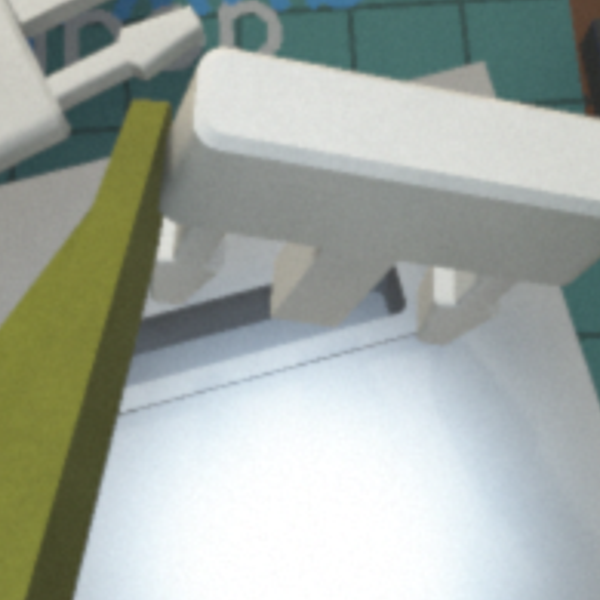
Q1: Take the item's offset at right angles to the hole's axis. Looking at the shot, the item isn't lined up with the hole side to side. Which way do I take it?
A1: Left

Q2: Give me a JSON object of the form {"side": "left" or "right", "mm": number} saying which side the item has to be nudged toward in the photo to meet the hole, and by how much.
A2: {"side": "left", "mm": 7}

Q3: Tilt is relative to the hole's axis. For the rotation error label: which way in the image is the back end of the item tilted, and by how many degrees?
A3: Right, 16°

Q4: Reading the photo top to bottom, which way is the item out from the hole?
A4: Toward the top

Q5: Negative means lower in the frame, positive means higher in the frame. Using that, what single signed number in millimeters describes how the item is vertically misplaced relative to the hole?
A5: +2 mm

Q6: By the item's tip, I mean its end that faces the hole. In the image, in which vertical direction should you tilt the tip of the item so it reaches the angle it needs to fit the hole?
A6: Up

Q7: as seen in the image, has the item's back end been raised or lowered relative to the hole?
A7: it's been raised.

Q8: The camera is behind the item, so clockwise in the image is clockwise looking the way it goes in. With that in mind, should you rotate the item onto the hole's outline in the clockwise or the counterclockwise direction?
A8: Rotate it in the counterclockwise direction.

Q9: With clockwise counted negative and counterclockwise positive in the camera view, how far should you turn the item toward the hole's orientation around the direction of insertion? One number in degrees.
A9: +20°

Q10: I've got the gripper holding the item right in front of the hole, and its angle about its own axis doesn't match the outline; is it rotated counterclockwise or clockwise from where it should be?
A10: It's rotated 20° clockwise from where it should be.
